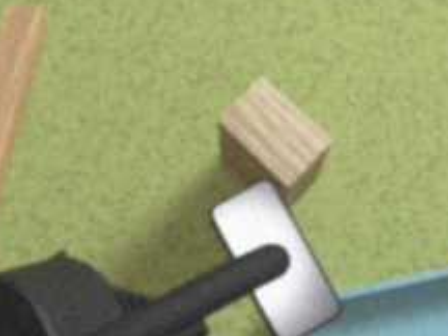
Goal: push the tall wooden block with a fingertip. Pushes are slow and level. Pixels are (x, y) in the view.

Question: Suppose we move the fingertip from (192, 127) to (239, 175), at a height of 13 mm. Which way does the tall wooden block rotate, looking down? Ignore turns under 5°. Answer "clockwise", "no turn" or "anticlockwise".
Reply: anticlockwise
